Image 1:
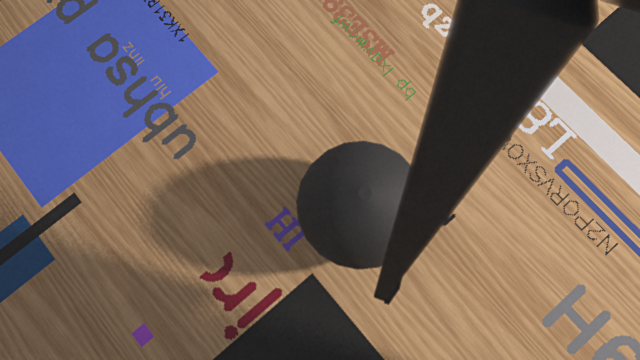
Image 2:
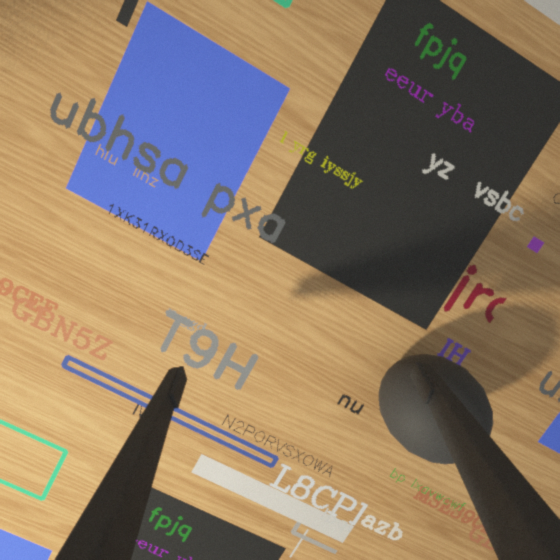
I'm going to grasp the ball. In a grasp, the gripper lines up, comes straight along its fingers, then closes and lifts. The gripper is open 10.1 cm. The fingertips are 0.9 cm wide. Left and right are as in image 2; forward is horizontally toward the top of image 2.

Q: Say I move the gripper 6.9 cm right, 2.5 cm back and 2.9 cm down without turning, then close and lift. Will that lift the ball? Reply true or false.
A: true

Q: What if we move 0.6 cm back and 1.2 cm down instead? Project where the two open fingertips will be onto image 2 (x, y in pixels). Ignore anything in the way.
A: (194, 371) and (399, 367)

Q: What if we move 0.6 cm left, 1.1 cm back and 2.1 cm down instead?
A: (189, 372) and (380, 369)

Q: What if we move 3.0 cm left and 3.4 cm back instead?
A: (124, 442) and (343, 438)

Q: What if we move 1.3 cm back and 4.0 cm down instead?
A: (208, 361) and (377, 358)

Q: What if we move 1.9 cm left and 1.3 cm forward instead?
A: (140, 344) and (370, 341)

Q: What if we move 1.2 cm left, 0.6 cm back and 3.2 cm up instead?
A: (117, 436) and (423, 429)
